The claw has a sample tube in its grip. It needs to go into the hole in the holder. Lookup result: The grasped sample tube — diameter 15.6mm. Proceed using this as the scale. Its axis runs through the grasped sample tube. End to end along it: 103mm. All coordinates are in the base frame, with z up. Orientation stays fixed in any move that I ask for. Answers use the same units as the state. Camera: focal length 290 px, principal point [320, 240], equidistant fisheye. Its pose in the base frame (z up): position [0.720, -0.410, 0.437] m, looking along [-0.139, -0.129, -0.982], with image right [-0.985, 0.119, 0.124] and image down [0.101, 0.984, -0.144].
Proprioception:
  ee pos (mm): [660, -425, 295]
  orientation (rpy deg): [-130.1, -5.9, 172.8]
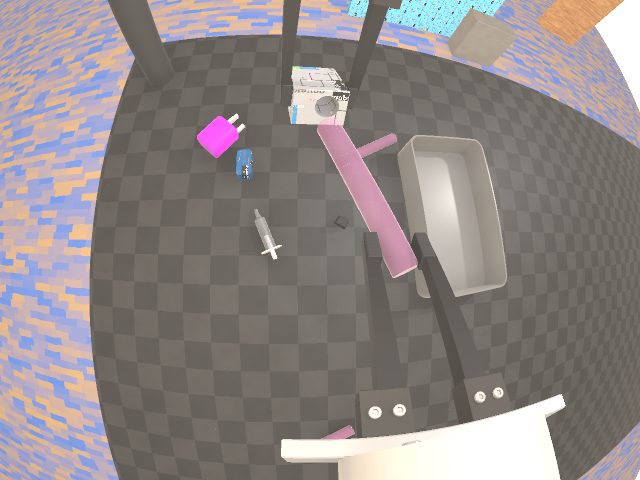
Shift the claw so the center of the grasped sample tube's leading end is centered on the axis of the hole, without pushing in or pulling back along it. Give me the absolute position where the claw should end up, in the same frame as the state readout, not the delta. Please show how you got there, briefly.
Now at [660, -425, 295]
Move by [-3, -2, 4]
x: 660 - 3 = 657
y: -425 - 2 = -427
z: 295 + 4 = 299
Answer: [657, -427, 299]
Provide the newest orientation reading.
[-130.1, -5.9, 172.8]
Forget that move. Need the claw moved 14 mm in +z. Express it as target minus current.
[0, 0, 14]
